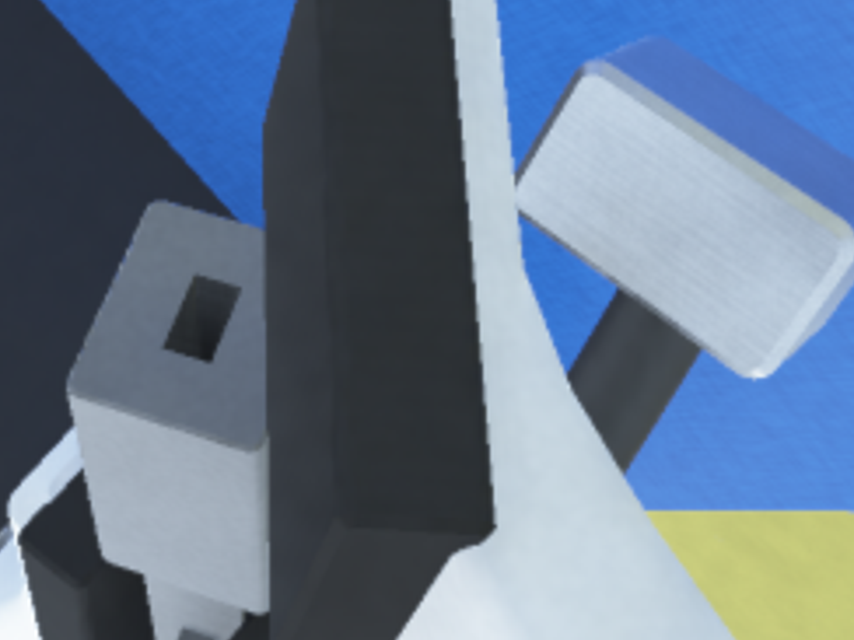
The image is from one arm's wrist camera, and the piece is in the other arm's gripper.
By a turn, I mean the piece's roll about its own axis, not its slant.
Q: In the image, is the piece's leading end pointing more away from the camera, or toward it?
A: Toward
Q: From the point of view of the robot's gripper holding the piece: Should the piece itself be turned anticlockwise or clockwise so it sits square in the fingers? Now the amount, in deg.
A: 18 degrees anticlockwise
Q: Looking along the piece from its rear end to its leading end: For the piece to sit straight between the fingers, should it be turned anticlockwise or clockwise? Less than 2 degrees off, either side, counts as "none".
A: Anticlockwise
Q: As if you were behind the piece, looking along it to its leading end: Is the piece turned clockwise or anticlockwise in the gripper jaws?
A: Clockwise
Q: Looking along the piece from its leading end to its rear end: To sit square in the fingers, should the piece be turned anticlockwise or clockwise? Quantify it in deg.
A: 18 degrees clockwise
